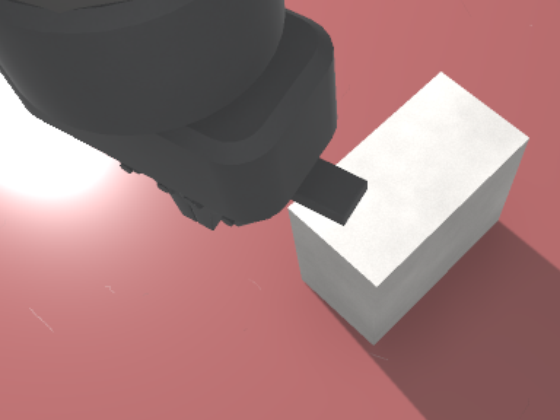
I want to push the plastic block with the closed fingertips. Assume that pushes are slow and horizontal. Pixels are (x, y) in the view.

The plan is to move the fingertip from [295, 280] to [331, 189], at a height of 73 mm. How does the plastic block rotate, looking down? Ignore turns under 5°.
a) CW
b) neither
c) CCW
a
